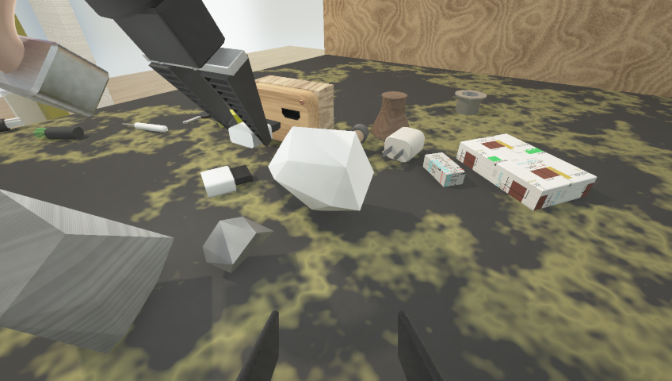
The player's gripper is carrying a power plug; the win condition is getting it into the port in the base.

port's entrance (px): [290, 114]
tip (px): [271, 124]
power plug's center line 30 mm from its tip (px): [248, 134]
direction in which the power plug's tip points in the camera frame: [0.50, -0.46, 0.73]
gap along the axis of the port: 25.2 mm
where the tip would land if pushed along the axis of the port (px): [288, 116]
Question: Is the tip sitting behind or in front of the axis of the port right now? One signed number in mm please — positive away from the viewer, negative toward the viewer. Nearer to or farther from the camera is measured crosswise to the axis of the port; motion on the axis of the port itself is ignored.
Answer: 3.8
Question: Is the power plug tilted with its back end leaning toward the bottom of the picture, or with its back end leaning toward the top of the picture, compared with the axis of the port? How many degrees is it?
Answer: up, 2 degrees
